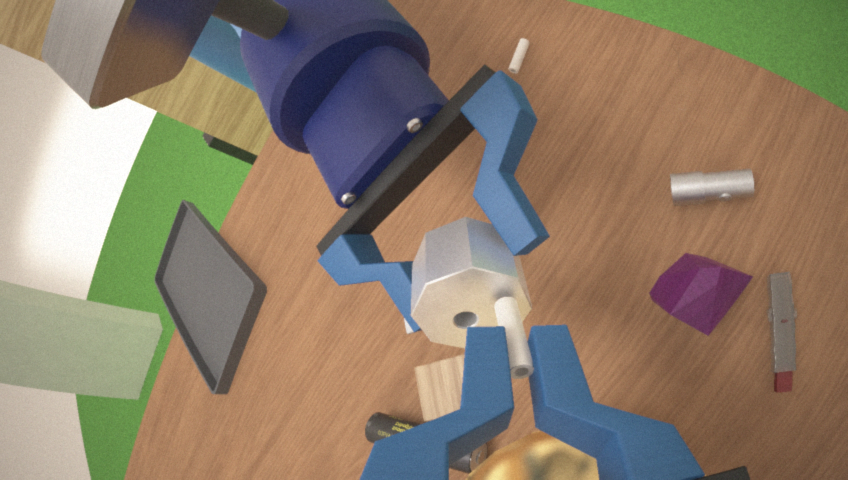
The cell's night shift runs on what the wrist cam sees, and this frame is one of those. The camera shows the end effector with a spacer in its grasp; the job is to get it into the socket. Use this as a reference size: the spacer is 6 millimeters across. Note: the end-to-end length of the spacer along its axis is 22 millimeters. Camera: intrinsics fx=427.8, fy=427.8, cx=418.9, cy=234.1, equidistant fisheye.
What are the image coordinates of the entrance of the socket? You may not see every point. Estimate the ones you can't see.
(465, 320)
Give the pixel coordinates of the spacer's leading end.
(505, 305)
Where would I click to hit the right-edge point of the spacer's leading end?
(516, 302)
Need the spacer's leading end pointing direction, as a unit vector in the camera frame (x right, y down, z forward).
[-0.02, -0.58, 0.81]
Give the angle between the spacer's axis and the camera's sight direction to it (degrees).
46.7
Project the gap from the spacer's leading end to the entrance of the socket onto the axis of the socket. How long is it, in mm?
2 mm
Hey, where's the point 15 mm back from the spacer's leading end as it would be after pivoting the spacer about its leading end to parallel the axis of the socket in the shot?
(513, 350)
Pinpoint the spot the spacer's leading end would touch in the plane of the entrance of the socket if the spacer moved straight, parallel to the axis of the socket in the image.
(504, 300)
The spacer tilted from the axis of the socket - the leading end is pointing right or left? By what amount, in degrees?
2.2° left
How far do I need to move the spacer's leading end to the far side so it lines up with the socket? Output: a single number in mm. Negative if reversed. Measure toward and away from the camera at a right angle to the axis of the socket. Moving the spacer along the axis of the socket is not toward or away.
6
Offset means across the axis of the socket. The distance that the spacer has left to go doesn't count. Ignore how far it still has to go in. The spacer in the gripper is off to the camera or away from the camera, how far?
To the camera, 6 mm.
